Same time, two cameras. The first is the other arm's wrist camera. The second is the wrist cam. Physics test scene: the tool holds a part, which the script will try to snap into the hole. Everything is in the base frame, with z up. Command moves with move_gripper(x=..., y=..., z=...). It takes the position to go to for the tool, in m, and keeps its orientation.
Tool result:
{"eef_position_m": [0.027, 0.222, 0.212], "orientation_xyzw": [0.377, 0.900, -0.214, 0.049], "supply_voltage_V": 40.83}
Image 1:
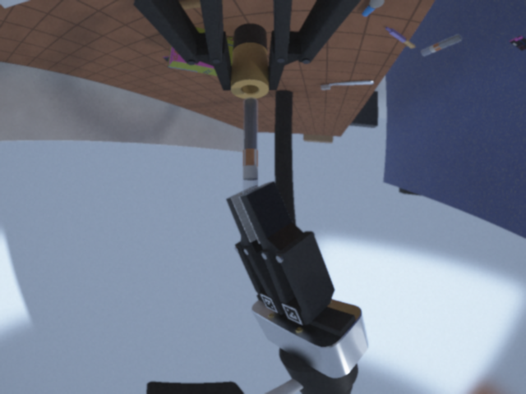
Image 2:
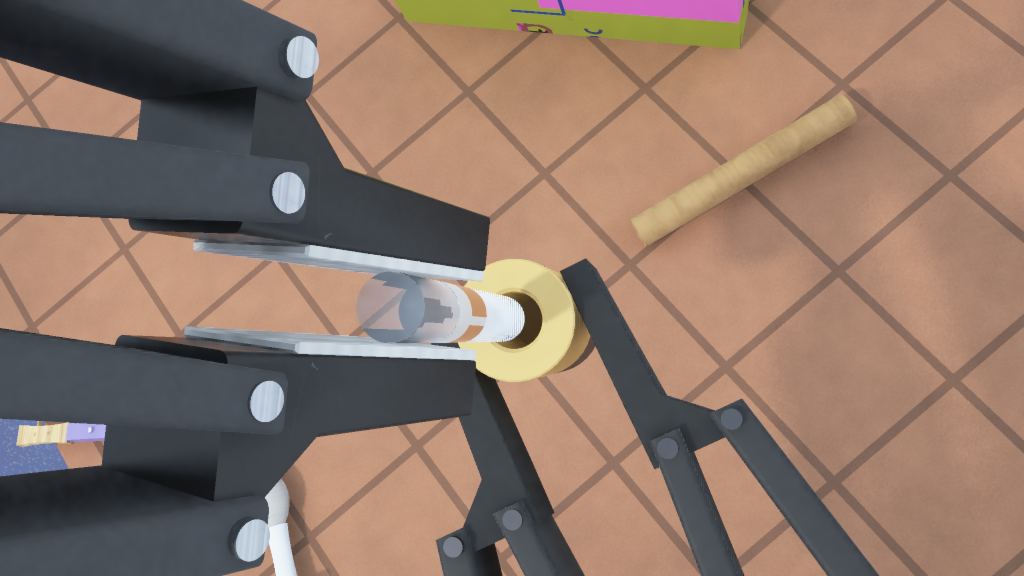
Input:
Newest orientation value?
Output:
[0.377, 0.900, -0.214, 0.049]

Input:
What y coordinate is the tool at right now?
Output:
0.222 m
